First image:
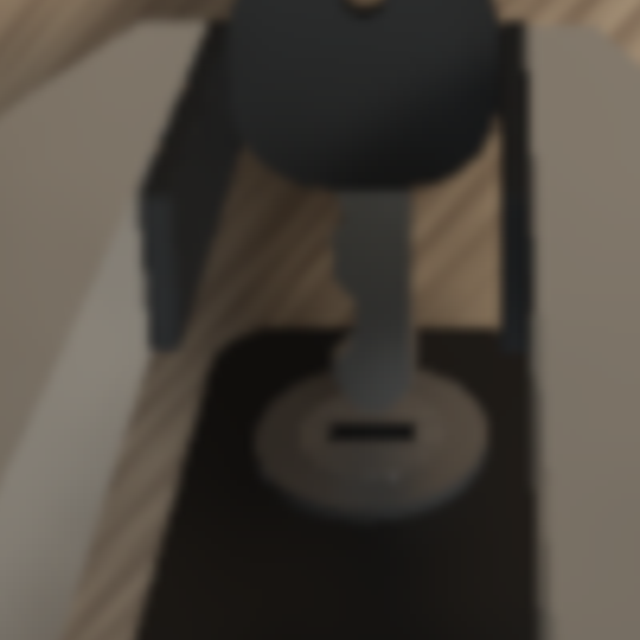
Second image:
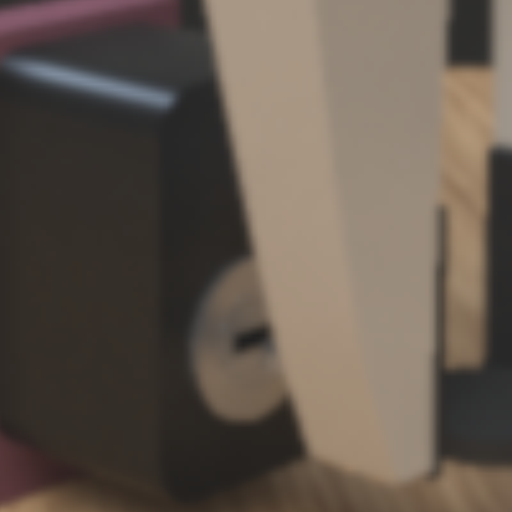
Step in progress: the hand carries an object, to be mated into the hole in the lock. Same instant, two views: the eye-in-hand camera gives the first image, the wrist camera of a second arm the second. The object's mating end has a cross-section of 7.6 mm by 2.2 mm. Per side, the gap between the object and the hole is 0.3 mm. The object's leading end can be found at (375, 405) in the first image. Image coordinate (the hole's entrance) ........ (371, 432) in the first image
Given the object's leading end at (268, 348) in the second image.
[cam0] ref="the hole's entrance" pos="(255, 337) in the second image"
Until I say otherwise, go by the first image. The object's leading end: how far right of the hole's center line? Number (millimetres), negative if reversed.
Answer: 0
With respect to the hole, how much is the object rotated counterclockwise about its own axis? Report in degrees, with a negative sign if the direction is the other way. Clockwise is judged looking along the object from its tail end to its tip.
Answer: 0
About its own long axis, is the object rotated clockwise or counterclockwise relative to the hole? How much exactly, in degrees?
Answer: 0°
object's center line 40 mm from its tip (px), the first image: (364, 13)
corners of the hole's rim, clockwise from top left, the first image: (329, 423), (415, 423), (414, 442), (326, 442)
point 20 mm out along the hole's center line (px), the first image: (366, 247)
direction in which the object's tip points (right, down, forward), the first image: [-0.01, 0.94, 0.35]
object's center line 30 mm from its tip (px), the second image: (454, 404)
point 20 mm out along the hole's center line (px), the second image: (375, 373)
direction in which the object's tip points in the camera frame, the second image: [-0.72, -0.13, 0.68]
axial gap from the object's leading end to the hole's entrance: 3 mm
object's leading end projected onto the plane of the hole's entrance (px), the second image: (254, 343)
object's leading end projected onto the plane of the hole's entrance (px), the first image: (375, 427)
